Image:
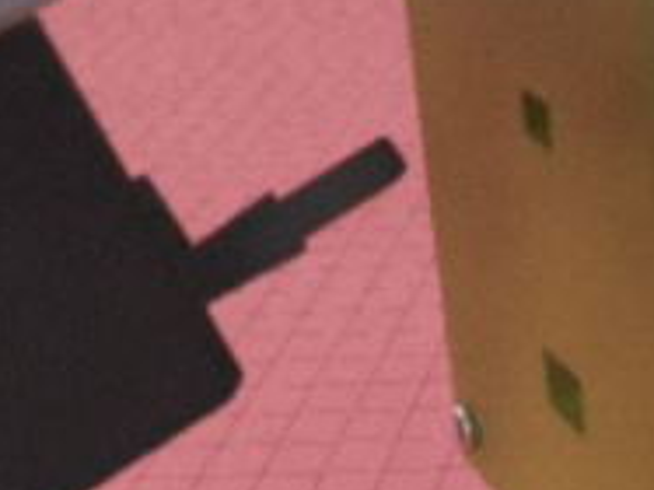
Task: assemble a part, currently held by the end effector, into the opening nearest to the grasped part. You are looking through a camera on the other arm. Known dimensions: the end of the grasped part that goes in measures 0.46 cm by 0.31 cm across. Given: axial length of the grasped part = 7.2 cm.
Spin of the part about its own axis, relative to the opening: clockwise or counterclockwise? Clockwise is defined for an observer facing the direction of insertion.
counterclockwise
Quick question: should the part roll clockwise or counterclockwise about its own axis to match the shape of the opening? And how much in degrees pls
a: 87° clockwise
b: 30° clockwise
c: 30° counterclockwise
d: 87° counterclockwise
b
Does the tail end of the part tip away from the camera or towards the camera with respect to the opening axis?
away
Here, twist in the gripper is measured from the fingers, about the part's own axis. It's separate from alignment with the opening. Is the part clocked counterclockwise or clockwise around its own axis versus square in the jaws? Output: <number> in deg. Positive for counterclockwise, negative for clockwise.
32
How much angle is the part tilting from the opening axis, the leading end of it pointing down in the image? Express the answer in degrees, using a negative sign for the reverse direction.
-19
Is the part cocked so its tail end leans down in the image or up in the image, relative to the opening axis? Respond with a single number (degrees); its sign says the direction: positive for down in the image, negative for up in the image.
19
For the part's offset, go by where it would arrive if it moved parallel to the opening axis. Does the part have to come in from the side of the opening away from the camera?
Yes
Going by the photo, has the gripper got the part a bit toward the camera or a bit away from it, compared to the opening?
A bit away from the camera, 3 mm.
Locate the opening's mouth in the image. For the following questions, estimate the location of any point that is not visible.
[536, 119]
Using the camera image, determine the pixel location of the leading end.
[397, 154]
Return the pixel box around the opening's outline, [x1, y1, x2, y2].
[520, 85, 553, 153]
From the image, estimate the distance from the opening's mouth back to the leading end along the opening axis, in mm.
10 mm
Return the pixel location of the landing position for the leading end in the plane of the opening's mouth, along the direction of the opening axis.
[523, 125]
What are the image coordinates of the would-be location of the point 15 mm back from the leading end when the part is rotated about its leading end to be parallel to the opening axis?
[184, 204]
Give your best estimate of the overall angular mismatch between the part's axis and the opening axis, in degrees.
20°
